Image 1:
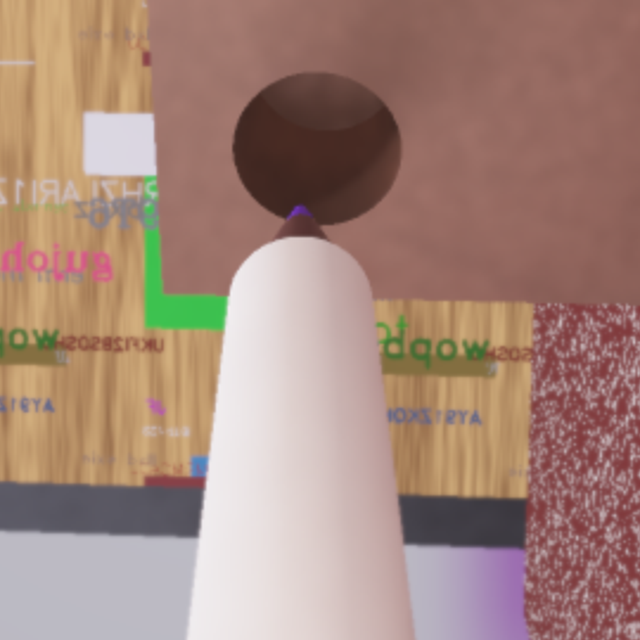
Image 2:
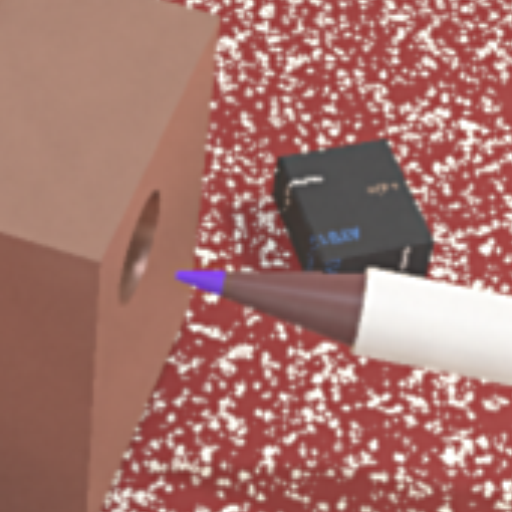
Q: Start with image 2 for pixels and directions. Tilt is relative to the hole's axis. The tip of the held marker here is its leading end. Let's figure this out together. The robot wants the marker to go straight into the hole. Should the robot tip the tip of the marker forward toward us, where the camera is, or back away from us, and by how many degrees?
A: Back away from us, 8 degrees.
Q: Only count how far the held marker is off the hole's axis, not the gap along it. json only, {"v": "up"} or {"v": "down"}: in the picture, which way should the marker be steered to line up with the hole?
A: {"v": "up"}
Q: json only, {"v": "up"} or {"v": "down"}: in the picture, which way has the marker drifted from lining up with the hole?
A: {"v": "down"}
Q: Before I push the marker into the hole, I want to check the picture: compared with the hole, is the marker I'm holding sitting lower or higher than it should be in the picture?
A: lower
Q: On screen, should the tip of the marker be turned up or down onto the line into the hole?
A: up
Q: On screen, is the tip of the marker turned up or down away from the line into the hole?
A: down
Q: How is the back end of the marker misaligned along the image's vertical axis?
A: Tilted up
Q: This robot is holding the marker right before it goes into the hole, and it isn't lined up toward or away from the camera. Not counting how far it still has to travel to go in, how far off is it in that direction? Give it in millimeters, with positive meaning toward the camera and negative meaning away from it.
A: +3.4 mm
